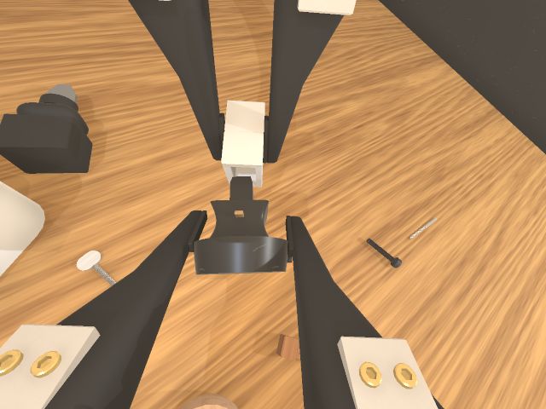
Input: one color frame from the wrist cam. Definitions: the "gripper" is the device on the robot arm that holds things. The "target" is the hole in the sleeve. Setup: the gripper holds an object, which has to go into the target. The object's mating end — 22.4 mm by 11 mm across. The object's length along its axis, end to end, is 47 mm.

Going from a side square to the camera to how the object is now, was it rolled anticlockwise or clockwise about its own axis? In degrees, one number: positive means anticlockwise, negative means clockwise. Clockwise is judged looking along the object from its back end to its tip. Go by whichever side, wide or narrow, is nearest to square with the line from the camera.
+4
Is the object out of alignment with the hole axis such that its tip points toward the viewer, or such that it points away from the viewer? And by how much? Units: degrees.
away, 2°
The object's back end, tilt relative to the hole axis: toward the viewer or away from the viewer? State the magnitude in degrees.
toward, 2°
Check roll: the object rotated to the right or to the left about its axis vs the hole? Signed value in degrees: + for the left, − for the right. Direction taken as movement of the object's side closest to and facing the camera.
0
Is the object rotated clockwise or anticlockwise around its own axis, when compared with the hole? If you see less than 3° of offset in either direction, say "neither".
neither
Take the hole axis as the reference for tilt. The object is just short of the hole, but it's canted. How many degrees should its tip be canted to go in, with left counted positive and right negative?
-3°
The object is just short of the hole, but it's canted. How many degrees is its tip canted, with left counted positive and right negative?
+3°
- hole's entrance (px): [244, 176]
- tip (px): [243, 183]
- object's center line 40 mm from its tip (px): [242, 258]
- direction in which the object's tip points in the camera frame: [-0.03, -0.95, 0.30]
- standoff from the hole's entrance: 3 mm
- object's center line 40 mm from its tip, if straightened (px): [237, 258]
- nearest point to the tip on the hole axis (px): [243, 182]
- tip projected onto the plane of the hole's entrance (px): [243, 178]
